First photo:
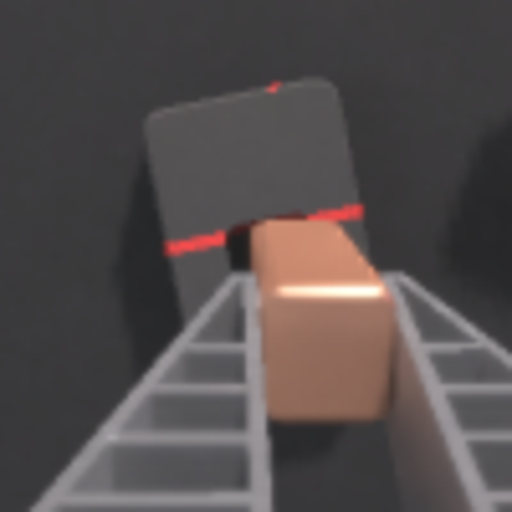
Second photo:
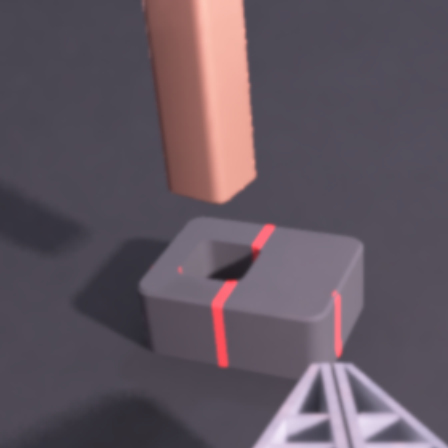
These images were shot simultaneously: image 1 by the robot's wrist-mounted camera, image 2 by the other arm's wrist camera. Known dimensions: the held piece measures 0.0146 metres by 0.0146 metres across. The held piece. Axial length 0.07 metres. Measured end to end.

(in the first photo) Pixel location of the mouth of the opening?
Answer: [274, 262]

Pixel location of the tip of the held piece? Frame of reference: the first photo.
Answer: [296, 267]

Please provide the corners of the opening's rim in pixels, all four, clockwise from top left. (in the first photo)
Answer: [221, 227], [310, 209], [327, 296], [239, 314]

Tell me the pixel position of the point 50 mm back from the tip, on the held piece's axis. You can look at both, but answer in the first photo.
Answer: [316, 322]

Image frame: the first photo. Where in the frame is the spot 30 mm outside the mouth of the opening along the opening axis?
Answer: [281, 288]

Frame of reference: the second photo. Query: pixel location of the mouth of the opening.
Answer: [220, 260]

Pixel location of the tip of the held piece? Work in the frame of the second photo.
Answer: [212, 184]

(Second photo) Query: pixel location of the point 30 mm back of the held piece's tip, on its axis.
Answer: [197, 42]

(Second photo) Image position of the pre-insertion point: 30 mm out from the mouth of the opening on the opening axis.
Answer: [207, 136]

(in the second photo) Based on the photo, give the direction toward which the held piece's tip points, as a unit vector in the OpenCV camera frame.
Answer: [0.06, 0.77, 0.63]

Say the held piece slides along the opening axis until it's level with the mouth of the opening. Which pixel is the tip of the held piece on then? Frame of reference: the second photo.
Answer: [220, 268]

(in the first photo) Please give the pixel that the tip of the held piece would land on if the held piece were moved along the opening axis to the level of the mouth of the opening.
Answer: [290, 251]

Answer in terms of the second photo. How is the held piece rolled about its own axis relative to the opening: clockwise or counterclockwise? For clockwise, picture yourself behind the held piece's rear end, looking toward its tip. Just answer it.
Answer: clockwise

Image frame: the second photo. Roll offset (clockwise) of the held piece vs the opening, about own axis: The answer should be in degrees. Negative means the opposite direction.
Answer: 11

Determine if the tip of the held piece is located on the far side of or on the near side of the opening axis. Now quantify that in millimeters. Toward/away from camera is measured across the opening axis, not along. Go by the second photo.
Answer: near side, 3.4 mm

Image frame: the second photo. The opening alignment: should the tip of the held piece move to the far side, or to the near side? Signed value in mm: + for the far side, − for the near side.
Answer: 3.4

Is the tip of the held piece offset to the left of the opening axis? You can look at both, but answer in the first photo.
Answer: no

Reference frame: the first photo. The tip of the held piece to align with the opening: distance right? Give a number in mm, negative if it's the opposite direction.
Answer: -2.7
